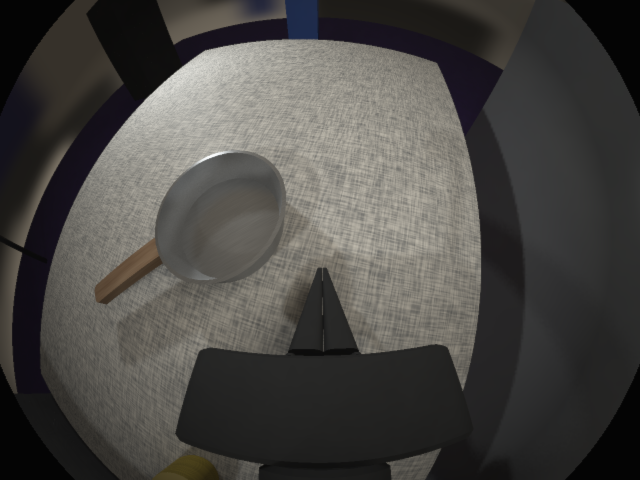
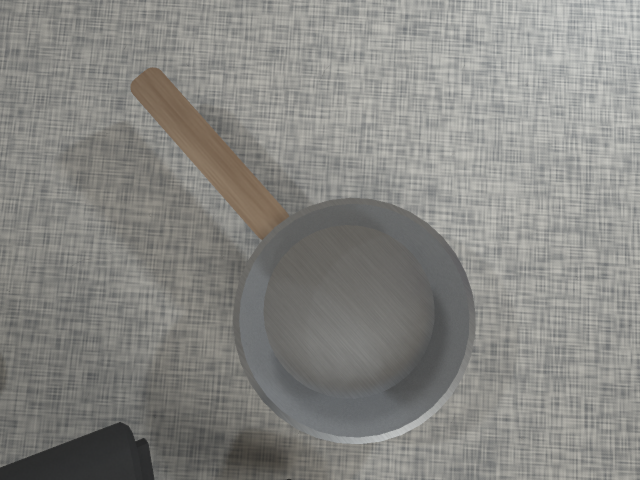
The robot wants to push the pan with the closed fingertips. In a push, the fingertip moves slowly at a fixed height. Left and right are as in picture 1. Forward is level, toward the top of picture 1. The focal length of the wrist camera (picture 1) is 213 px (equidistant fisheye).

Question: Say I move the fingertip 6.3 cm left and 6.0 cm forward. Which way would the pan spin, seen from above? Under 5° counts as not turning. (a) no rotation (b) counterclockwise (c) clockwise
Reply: b

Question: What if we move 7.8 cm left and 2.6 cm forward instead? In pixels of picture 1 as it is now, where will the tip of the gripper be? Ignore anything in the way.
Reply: (235, 243)

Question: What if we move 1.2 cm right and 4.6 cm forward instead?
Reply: (335, 222)

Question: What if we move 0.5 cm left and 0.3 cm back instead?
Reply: (315, 277)

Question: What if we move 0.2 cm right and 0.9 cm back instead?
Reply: (324, 285)

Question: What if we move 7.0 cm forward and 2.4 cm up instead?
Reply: (321, 184)
